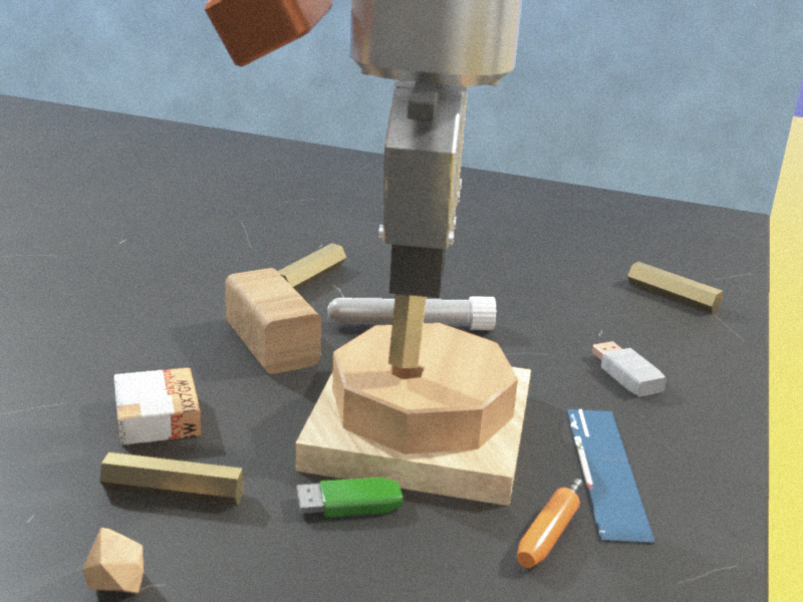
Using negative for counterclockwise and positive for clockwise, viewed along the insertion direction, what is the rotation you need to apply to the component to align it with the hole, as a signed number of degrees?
+5.2°
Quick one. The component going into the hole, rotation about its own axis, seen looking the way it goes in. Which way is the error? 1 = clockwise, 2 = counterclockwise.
2
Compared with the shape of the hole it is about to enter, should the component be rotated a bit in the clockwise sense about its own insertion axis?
Yes
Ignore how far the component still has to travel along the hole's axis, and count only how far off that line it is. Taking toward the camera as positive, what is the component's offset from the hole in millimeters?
6.0 mm
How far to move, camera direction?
6.0 mm away from the camera.
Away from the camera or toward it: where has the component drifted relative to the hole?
Toward it
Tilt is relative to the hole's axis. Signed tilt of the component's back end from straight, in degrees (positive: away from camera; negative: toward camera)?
+10.3°
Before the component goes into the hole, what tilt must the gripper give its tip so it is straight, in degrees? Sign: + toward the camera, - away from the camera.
-10.3°
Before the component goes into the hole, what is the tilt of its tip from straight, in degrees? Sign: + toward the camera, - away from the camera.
+10.3°
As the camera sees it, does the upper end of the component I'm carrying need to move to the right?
No
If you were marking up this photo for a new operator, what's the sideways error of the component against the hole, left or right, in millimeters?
Left, 1.4 mm
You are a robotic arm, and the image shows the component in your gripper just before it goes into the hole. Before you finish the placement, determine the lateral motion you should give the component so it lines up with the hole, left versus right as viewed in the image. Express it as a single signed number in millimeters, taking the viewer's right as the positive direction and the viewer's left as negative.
+1.4 mm
